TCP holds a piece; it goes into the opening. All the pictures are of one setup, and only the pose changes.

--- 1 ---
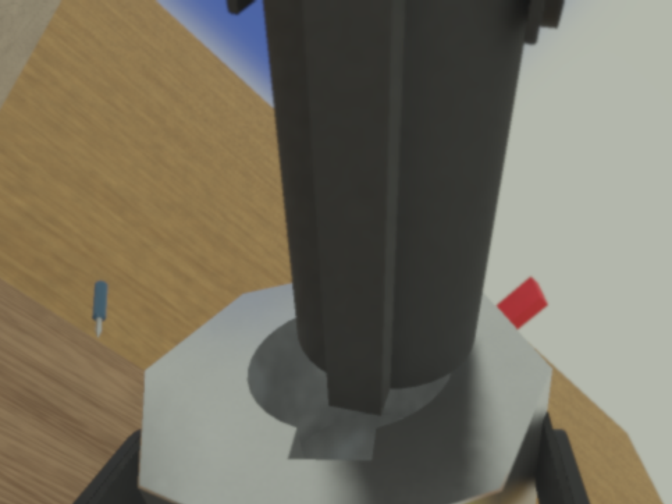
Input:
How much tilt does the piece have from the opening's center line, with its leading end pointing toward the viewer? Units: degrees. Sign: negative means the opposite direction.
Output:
-5
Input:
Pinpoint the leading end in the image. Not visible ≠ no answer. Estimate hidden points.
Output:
(386, 324)

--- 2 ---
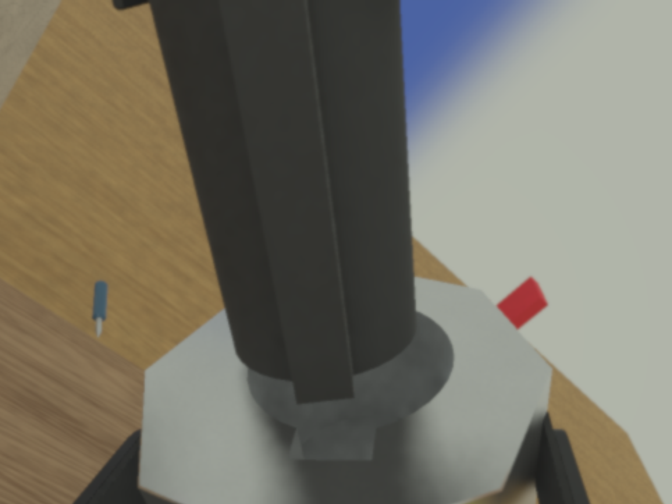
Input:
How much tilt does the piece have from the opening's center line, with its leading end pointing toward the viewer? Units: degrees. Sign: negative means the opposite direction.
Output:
+5
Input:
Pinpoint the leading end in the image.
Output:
(326, 328)

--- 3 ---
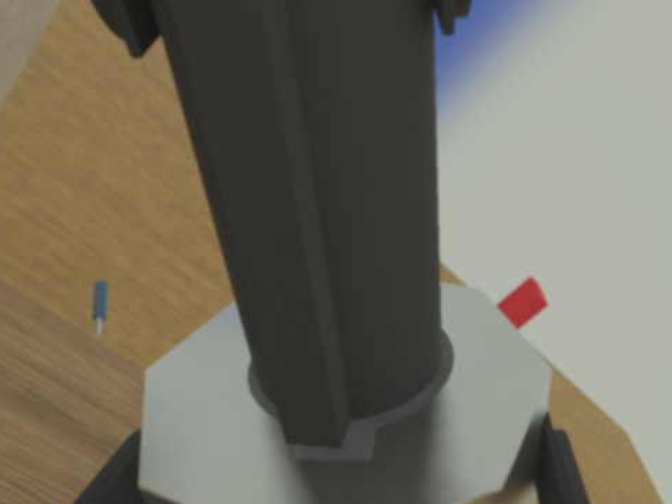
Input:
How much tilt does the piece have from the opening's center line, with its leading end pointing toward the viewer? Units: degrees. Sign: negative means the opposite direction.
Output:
0
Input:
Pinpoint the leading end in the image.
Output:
(349, 354)

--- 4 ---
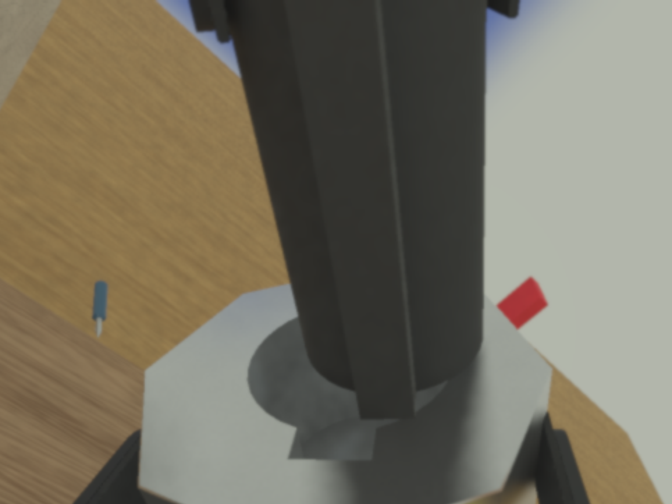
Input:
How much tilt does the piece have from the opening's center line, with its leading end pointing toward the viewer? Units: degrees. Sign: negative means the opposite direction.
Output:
-2
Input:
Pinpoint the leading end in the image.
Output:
(394, 333)

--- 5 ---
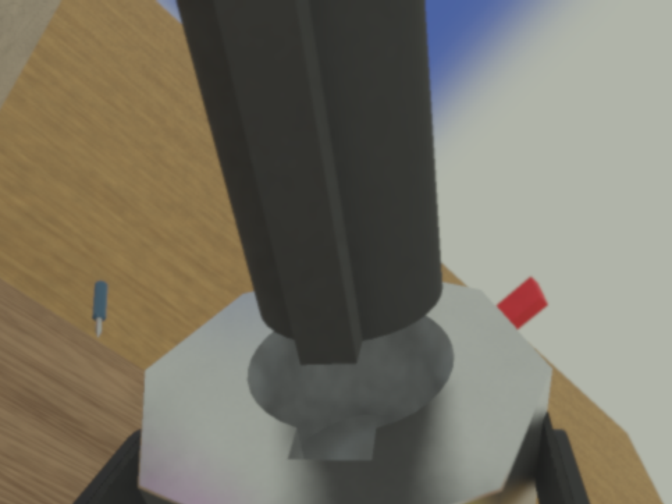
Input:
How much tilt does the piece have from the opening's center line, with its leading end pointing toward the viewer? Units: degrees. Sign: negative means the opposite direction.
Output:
+3
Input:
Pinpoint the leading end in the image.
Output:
(351, 292)

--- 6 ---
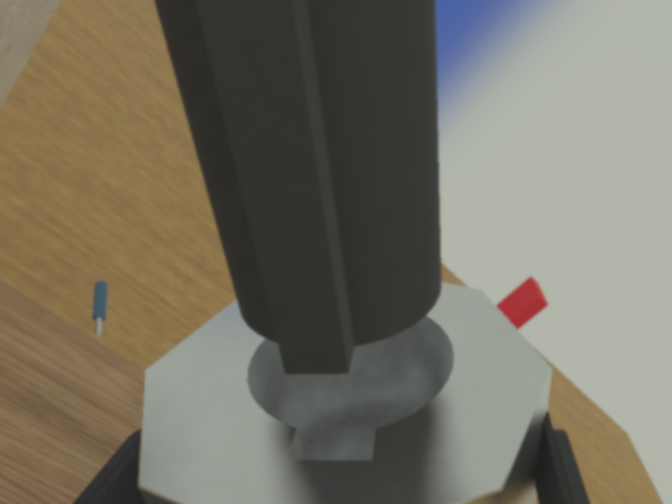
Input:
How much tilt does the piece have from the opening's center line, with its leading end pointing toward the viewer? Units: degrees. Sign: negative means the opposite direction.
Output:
0
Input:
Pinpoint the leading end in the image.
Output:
(341, 287)

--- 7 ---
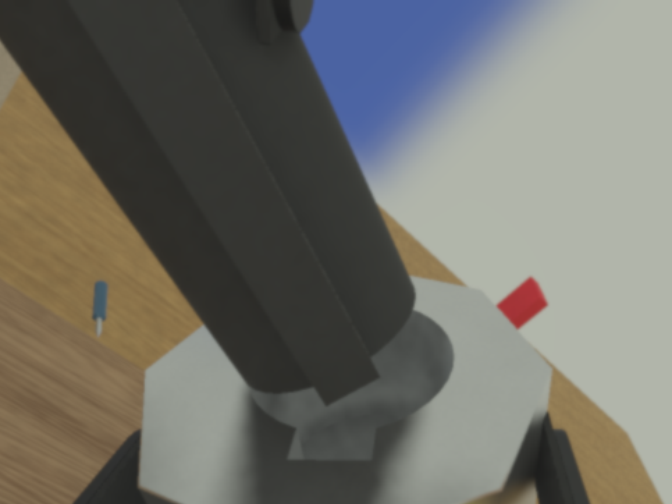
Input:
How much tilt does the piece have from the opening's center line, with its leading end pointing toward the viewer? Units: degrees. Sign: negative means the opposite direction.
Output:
+6
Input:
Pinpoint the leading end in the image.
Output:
(326, 326)

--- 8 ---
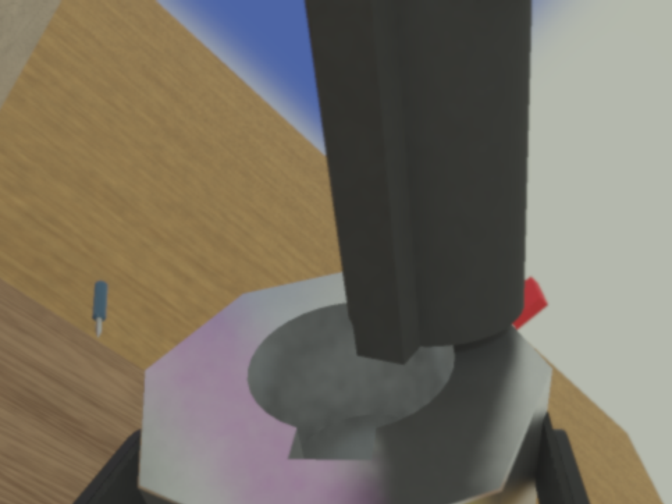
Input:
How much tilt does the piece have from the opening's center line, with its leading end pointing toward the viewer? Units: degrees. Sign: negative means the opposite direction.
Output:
+8
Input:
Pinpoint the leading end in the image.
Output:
(435, 302)
